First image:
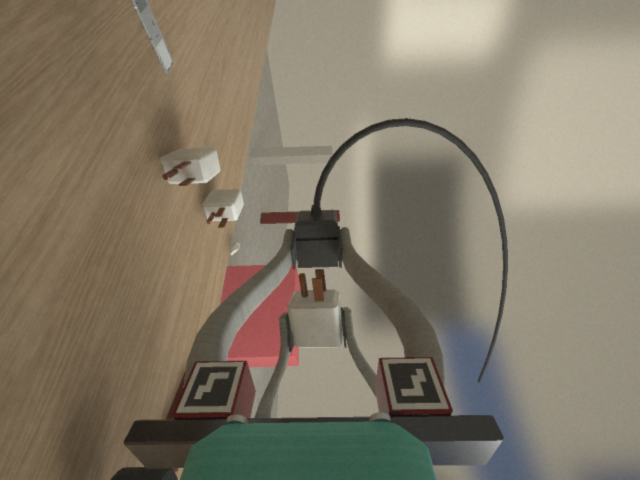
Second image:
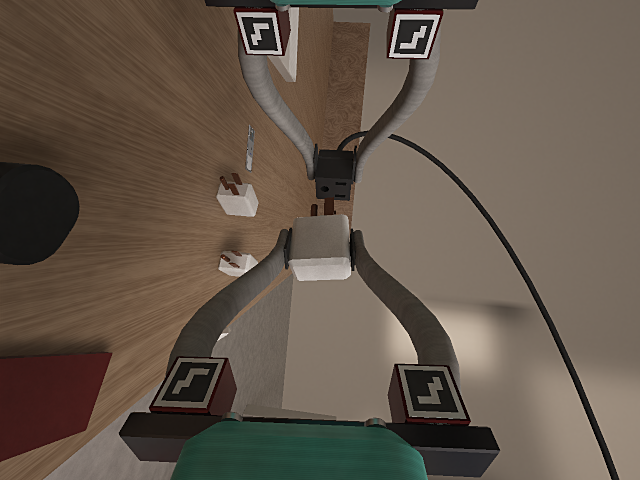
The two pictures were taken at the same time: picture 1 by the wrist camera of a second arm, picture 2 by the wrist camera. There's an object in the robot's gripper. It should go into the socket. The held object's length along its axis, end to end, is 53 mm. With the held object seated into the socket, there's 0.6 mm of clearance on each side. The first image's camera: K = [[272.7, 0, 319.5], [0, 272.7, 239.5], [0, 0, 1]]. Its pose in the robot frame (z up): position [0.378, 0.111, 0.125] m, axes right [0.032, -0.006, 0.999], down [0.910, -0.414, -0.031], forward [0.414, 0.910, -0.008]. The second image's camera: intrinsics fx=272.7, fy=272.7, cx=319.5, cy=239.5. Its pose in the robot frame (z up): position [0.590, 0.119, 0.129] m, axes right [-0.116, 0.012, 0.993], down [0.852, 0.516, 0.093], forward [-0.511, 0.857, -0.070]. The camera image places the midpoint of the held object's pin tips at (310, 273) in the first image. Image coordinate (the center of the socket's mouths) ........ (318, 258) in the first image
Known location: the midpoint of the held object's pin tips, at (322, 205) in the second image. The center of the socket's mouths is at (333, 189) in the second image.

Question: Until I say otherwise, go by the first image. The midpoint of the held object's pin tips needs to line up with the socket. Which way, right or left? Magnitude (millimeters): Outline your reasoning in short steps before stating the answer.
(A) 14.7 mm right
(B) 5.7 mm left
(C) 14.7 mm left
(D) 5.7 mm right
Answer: Tip at (310, 273), socket at (318, 258)
Gap along the axis ≈ 12.5 mm
Pushed straight in, it lands at (309, 257)
Its miss has a component of 8.9 px left
Scale that way ≈ 1.56 px/mm
Offset = 8.9 / 1.56 = 5.7 mm
Answer: D

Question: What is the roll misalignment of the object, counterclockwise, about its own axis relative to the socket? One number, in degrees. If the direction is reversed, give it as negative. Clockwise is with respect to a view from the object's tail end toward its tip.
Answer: +7

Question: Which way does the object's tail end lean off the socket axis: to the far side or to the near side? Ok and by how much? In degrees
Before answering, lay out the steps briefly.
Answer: Tip at (310, 273)
50 mm back along its center line: (318, 335)
If it were straight, that would be at (313, 331)
The difference has a component of 4.9 px to the near side
At about 0.99 px/mm, that's 4.9 / 0.99 = 4.9 mm
Its tail end leans asin(4.9 / 50) = 6° that way, so its tip points to the far side
Answer: Near side, 6 degrees

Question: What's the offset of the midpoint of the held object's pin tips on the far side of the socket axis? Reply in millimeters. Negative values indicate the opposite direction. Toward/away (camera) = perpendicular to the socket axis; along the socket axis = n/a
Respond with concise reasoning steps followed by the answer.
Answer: The first image: tip at (310, 273), socket at (318, 258)
The second image: tip at (322, 205), socket at (333, 189)
Let g be the gap along the axis, d the offset away from the first image's camera, and s the offset to the right in the first image
s ≈ -5.7 mm
In the first image it looks 9.7 mm out along the axis: 0.88 g - 0.48 d - 0.01 s = 9.7
In the second image it looks 11.2 mm out along the axis: 0.75 g + 0.66 d = 11.2
Solving: g = 12.5 mm, d = 2.8 mm
Answer: +2.8

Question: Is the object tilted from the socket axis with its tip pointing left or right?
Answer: Left

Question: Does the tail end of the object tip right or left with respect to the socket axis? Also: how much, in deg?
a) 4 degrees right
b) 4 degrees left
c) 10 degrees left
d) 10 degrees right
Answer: a
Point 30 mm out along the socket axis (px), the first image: (320, 297)
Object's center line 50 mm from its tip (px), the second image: (320, 268)
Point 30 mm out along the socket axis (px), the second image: (329, 224)
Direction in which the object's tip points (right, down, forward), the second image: [0.04, -0.80, 0.59]
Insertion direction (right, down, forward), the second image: [0.11, -0.85, 0.51]
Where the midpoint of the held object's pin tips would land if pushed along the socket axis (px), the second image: (324, 191)

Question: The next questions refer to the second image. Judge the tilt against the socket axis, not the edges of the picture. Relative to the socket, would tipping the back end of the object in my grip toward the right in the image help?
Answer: No

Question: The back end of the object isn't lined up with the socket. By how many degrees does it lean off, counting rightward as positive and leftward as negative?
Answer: +4°
